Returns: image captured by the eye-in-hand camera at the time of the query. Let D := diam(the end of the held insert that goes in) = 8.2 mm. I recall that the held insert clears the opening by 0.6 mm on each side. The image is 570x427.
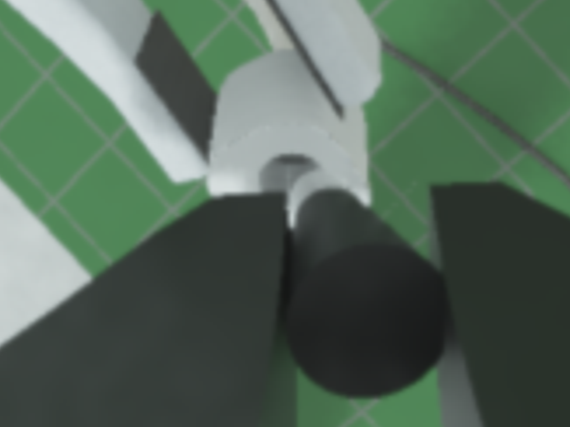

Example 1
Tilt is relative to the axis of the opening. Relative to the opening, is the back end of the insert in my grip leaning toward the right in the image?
Yes
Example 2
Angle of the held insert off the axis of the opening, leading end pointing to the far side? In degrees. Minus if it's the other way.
20
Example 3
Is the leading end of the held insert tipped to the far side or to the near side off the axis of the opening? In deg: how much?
20° to the far side
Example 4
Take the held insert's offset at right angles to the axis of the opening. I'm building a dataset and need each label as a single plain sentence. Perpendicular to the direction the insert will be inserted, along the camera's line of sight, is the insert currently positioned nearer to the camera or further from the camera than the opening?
It is positioned nearer to the camera.
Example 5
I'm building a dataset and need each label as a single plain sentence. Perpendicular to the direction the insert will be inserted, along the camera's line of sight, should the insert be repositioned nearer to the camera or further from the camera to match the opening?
It should be repositioned further from the camera.
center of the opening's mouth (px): (292, 180)
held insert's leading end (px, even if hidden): (320, 198)
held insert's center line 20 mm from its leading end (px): (343, 255)
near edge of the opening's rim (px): (292, 153)
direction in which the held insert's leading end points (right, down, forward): [-0.13, -0.29, 0.95]
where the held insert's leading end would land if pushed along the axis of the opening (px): (320, 171)
